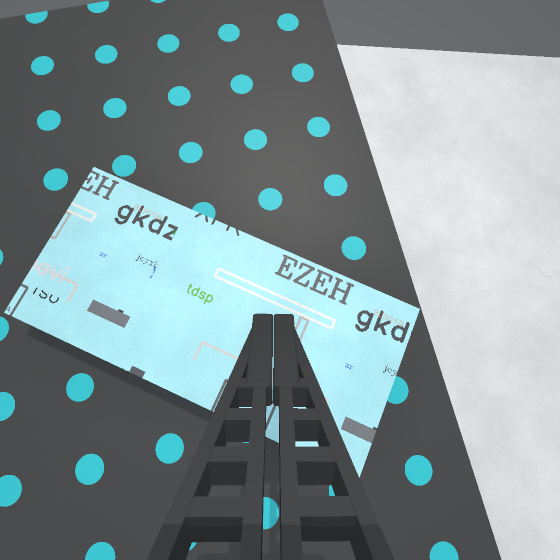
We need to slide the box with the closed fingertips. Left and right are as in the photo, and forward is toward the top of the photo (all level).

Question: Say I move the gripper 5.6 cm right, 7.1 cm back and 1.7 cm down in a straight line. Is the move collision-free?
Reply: Yes.
